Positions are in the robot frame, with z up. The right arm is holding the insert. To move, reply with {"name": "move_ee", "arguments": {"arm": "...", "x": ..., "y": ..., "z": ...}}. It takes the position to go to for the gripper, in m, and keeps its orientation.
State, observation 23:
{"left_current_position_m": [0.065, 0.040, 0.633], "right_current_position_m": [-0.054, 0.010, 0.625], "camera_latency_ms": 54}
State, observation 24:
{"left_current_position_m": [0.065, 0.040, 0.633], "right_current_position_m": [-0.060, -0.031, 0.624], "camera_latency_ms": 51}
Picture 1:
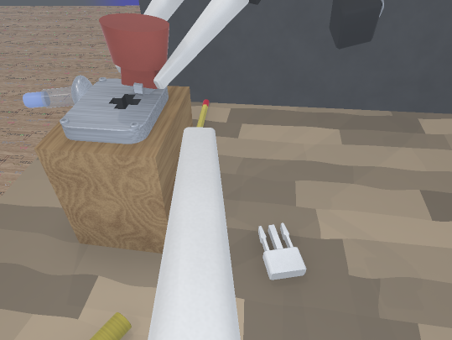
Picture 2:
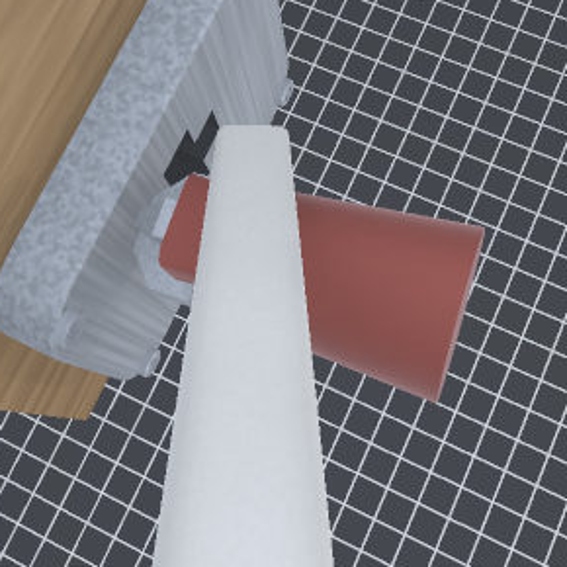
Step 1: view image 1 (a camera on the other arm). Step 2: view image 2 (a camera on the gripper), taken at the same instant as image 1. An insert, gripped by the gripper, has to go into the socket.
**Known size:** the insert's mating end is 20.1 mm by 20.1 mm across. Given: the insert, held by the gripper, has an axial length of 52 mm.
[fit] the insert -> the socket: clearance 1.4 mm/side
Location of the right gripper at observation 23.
[-0.054, 0.010, 0.625]

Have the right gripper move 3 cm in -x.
{"name": "move_ee", "arguments": {"arm": "right", "x": -0.090, "y": -0.031, "z": 0.624}}
